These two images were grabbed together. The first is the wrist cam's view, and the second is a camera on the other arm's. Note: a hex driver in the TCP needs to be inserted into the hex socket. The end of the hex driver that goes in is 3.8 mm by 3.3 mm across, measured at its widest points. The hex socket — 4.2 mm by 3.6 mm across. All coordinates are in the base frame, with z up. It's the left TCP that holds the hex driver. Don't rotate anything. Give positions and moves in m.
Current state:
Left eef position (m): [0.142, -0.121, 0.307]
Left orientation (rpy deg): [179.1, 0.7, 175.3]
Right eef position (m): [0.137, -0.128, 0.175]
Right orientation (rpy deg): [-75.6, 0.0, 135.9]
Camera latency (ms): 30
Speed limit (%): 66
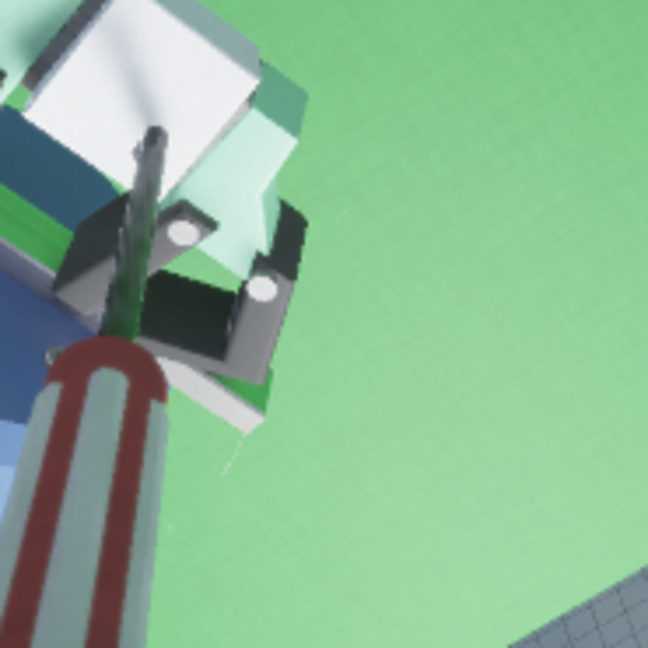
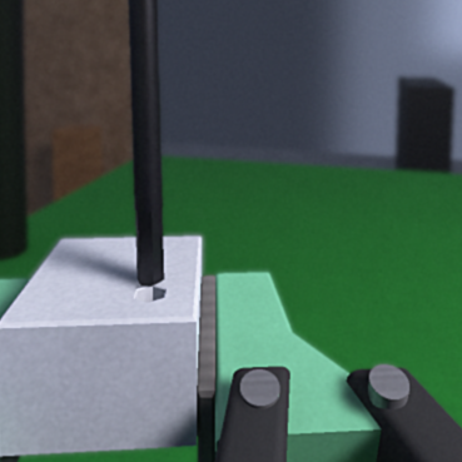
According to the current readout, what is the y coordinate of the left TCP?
-0.121 m
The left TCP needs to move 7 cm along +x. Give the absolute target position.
[0.212, -0.121, 0.307]
